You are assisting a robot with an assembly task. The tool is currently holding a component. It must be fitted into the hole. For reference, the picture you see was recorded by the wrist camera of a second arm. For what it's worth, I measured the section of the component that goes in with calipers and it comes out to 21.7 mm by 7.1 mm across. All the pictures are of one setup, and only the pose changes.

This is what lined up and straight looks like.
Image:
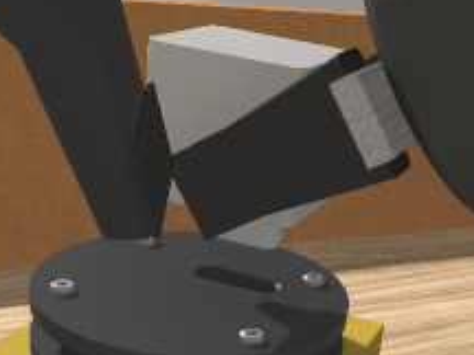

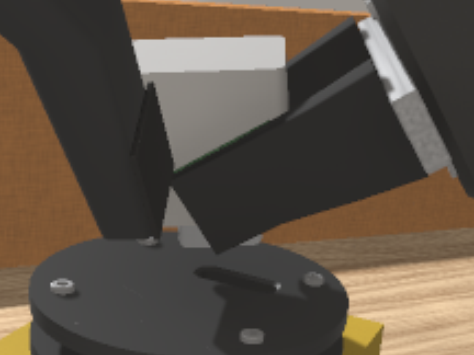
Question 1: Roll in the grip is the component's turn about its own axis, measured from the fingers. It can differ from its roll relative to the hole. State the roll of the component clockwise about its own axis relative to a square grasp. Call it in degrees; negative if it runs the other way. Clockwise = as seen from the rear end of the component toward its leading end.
0.1

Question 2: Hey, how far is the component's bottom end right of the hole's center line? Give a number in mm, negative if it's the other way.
-4.8

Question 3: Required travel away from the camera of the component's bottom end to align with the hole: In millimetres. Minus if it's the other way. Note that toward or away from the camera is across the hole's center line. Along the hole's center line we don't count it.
-4.5

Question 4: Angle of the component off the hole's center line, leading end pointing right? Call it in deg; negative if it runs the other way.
8.7

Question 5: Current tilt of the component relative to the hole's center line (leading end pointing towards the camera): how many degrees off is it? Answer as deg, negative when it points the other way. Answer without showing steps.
-2.9

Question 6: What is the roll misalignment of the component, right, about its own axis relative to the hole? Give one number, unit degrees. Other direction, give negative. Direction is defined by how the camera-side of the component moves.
22.4

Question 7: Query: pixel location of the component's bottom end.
(221, 241)

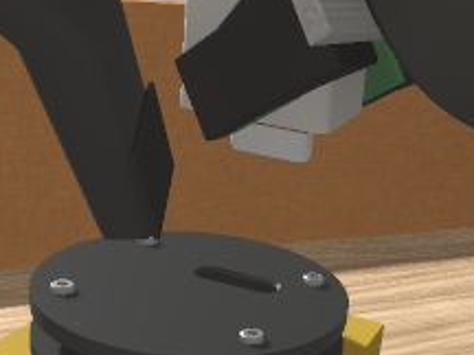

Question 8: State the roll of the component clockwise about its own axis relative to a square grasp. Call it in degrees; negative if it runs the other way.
-20.1

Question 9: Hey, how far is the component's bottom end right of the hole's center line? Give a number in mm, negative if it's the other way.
6.2

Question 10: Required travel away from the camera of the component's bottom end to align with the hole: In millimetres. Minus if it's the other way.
-16.6

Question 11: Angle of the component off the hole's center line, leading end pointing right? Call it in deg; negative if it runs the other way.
0.0

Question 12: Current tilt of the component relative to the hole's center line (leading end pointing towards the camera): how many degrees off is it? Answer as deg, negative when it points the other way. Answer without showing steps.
0.0

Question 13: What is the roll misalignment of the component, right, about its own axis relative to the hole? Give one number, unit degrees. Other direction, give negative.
2.9

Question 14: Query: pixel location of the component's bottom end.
(270, 153)

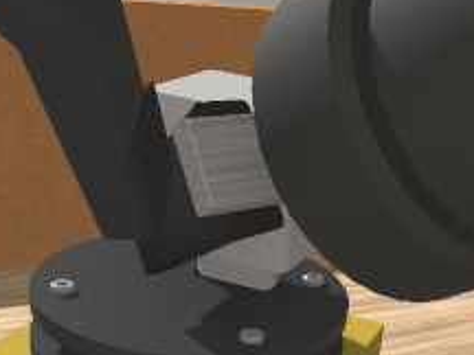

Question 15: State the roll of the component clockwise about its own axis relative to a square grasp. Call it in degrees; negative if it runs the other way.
-27.6

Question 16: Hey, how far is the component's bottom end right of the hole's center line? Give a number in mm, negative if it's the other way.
0.0

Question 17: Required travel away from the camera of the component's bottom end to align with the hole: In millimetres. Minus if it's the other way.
0.0

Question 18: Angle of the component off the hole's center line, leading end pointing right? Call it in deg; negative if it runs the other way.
0.0

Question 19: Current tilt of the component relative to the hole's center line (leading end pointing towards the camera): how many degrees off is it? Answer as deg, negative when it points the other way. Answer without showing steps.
0.0

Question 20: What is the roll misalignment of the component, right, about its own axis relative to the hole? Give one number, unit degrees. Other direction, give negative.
0.0

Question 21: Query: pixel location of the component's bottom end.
(237, 278)

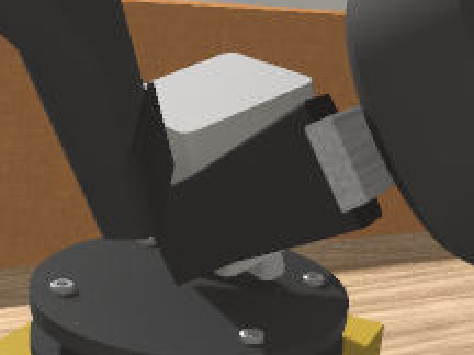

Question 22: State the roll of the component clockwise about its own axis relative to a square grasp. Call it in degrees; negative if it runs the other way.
32.9

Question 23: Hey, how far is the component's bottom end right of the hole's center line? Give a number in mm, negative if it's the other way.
4.7

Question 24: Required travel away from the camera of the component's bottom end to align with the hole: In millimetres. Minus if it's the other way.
-2.4

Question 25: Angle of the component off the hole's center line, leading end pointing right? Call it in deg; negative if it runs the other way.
16.9

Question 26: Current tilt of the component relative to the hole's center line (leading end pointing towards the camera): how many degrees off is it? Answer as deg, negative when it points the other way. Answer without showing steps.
-8.8

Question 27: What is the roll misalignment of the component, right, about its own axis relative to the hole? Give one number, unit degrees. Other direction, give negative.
-34.0

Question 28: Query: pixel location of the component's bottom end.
(255, 264)

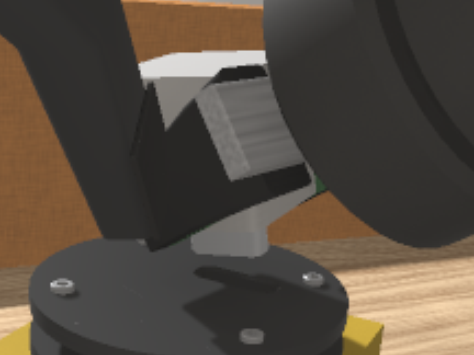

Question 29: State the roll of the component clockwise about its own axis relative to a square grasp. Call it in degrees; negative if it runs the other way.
-11.0

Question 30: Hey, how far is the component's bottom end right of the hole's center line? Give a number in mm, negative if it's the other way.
-2.2

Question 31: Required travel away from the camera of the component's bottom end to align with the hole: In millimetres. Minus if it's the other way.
-5.0

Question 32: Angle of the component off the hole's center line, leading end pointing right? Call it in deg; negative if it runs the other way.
12.6

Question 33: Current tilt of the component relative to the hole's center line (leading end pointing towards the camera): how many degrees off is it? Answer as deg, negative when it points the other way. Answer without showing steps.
2.0

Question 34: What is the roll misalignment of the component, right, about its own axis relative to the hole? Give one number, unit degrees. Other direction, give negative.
-5.3

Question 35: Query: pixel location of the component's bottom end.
(231, 251)

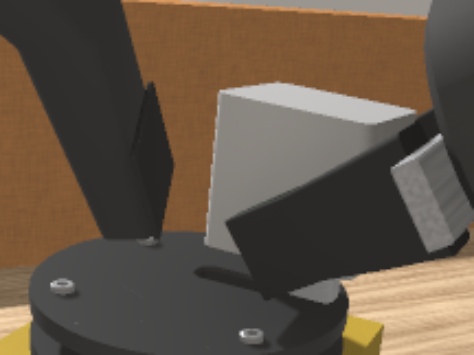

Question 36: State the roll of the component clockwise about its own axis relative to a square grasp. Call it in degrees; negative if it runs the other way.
0.0

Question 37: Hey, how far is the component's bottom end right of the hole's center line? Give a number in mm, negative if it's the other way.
16.0

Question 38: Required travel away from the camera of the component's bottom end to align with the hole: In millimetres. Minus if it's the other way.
7.0

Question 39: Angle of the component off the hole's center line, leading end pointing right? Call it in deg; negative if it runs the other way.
-1.3

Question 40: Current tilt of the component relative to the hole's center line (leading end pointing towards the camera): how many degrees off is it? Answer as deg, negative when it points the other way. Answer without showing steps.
3.7

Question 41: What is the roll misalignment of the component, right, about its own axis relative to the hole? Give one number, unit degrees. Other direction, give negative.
-3.6

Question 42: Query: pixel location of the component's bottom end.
(297, 291)

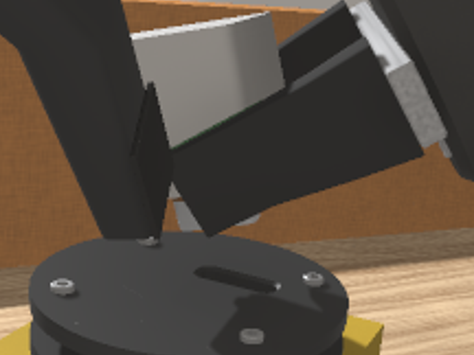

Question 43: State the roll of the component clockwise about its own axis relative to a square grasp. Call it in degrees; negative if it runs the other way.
16.0

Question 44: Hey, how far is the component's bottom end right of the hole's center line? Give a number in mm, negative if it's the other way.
-5.4

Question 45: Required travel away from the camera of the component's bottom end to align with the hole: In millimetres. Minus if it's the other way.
-2.1

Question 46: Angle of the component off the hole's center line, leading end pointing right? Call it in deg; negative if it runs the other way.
16.2

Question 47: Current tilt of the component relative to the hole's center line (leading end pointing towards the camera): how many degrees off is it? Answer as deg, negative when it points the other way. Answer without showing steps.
5.7

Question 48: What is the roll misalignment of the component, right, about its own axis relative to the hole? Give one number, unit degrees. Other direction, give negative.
6.4

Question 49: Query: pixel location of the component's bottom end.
(220, 224)
